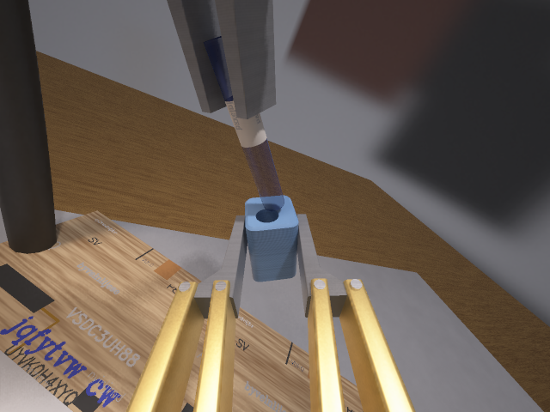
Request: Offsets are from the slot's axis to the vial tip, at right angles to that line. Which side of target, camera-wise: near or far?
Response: Far.

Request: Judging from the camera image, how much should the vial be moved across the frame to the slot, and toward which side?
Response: 4.4 mm toward the left

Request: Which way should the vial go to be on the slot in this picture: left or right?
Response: left

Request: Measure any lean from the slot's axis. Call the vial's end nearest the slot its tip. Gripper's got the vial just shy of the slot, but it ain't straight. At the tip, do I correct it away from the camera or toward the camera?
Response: Toward

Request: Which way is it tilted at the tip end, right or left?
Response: right
